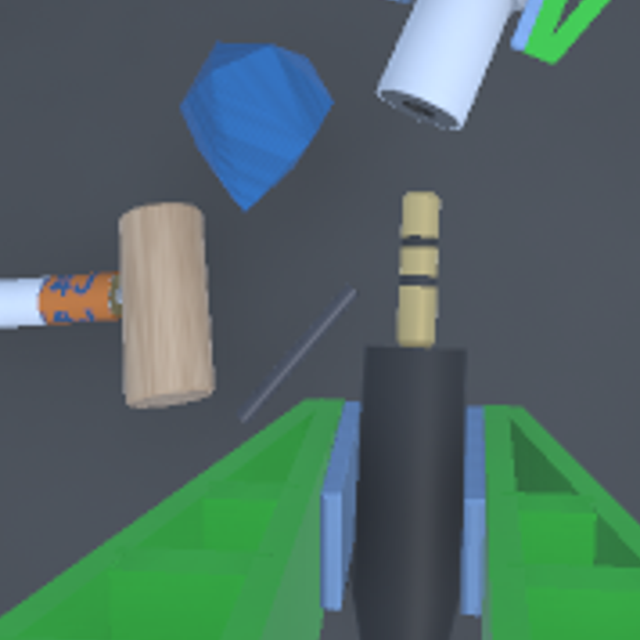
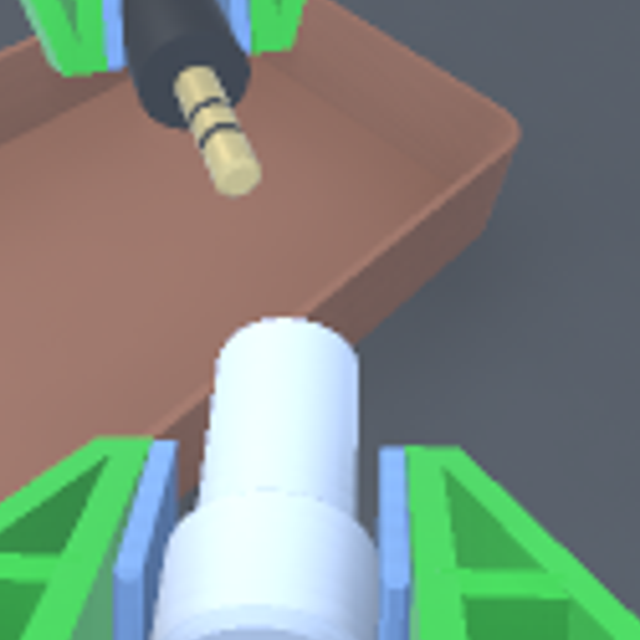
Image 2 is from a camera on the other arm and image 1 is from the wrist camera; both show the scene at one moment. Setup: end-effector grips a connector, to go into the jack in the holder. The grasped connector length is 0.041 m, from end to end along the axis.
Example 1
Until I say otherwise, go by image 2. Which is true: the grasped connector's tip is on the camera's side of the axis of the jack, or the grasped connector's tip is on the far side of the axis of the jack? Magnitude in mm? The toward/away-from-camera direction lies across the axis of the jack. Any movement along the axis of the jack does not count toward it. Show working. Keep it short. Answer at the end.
Image 2: tip at [239, 181], jack at [288, 371]
Image 1: tip at [421, 192], jack at [419, 109]
Let g be the gap along the axis, d the offset away from image 2's camera, and s the offset to the right in image 2
s ≈ -5.0 mm
In image 2 it looks 13.1 mm out along the axis: 0.72 g - 0.7 d - 0.02 s = 13.1
In image 1 it looks 7.1 mm out along the axis: 0.97 g + 0.22 d + 0.04 s = 7.1
Solving: g = 9.5 mm, d = -8.8 mm
Answer: 8.8 mm to the camera's side

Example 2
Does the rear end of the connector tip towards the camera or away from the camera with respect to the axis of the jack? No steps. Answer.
away

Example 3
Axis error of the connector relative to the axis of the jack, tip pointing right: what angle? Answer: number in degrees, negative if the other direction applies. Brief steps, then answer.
Tip at [239, 181]
20 mm back along its center line: [178, 44]
If it were straight, that would be at [261, 35]
The difference has a component of 81.5 px left
At about 11.7 px/mm, that's 81.5 / 11.7 = 7.0 mm
Its rear end leans asin(7.0 / 20) = 20° that way, so its tip points right
Answer: 20

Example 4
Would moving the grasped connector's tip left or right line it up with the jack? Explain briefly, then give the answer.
Tip at [239, 181], jack at [288, 371]
Gap along the axis ≈ 9.5 mm
Pushed straight in, it lands at [226, 269]
Its miss has a component of 72.9 px left
Scale that way ≈ 14.48 px/mm
Offset = 72.9 / 14.48 = 5.0 mm
Answer: right
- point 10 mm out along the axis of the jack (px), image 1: [382, 195]
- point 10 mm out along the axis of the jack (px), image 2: [296, 274]
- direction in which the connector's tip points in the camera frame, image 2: [0.33, 0.45, -0.83]
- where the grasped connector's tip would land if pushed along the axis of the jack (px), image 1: [459, 102]
